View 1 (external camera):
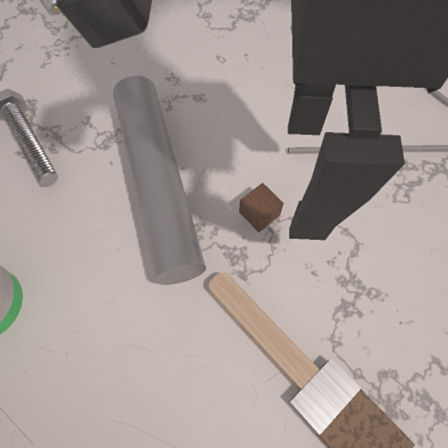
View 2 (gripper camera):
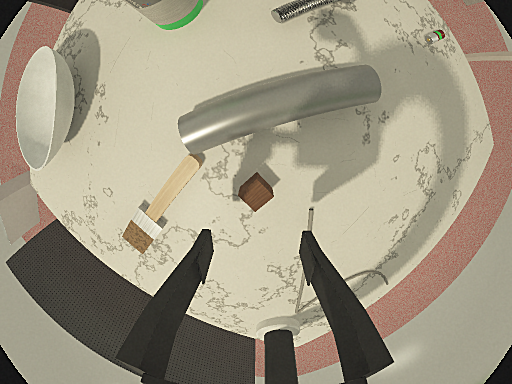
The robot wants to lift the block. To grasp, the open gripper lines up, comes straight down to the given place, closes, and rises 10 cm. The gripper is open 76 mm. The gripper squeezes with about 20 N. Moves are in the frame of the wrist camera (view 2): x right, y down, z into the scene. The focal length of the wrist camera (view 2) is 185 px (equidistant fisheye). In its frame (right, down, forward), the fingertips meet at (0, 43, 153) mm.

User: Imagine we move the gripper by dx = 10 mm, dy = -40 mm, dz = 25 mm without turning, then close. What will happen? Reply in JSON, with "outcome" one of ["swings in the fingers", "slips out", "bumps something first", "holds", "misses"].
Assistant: {"outcome": "holds"}
